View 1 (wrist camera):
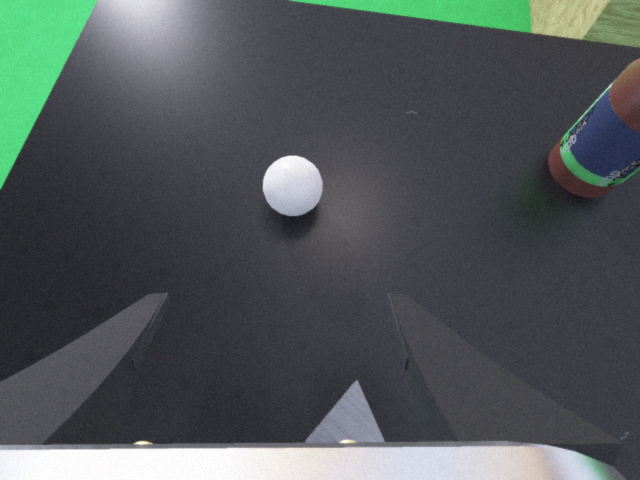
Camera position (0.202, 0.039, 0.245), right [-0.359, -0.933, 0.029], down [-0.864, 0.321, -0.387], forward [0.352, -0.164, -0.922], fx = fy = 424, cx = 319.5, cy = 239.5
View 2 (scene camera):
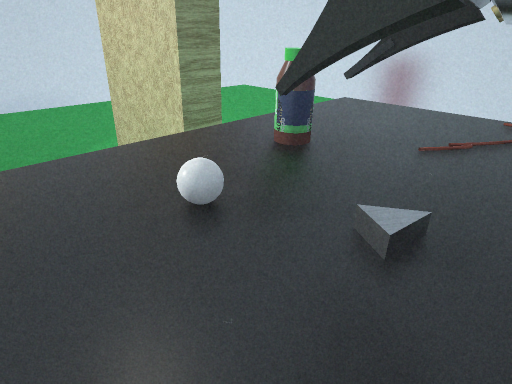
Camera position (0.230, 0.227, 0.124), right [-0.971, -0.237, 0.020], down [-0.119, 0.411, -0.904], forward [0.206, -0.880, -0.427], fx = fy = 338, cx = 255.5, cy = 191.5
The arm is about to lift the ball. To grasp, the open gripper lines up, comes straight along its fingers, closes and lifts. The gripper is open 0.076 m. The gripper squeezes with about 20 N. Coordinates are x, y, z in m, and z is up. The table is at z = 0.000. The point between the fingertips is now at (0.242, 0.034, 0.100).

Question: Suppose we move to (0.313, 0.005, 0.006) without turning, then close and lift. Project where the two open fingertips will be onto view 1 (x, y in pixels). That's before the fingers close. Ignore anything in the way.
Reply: (234, 216) and (356, 216)

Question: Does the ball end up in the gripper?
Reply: No.
